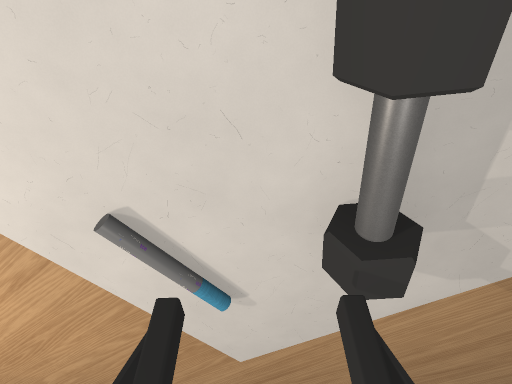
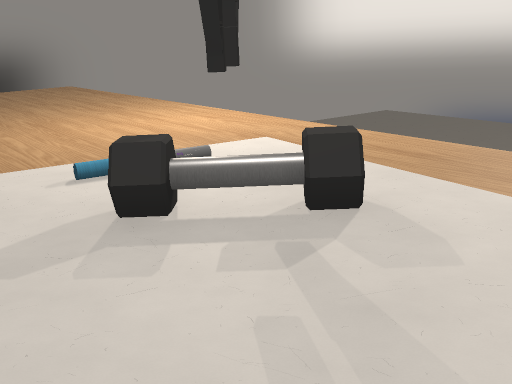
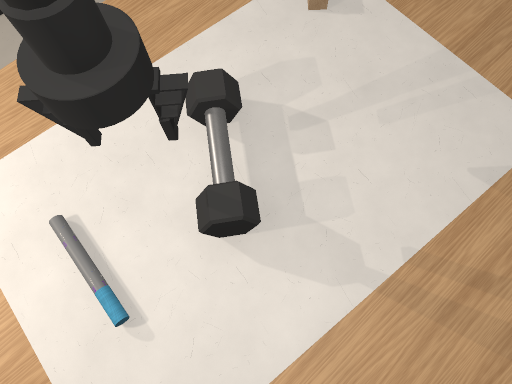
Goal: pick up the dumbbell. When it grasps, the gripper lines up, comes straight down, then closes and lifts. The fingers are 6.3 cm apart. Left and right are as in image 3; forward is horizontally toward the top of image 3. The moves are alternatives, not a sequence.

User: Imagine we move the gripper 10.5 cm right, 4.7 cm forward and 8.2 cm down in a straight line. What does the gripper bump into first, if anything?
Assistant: The dumbbell

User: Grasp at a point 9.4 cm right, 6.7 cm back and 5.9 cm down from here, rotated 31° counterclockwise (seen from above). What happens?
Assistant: It slips out of the fingers as they lift.

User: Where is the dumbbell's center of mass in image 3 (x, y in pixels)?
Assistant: (219, 151)

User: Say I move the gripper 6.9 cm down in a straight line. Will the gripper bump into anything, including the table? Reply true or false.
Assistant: false

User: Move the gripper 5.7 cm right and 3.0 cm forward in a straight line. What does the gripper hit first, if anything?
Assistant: Nothing

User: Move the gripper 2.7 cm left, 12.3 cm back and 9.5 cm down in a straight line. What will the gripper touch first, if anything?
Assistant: The marker

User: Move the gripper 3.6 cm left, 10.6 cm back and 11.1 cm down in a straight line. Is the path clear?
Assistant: No.
